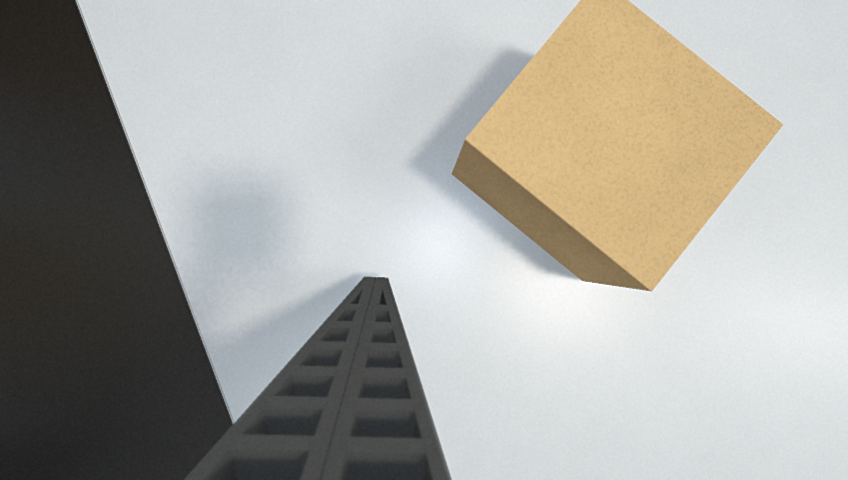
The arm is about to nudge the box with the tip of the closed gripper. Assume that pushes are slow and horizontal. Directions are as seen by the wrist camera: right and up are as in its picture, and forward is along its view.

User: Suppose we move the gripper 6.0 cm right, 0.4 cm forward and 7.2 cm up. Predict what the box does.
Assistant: It slides, and turns clockwise by about 45° (seen from above).

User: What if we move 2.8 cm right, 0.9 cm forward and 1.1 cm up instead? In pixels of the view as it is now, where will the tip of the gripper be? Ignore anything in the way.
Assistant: (448, 256)
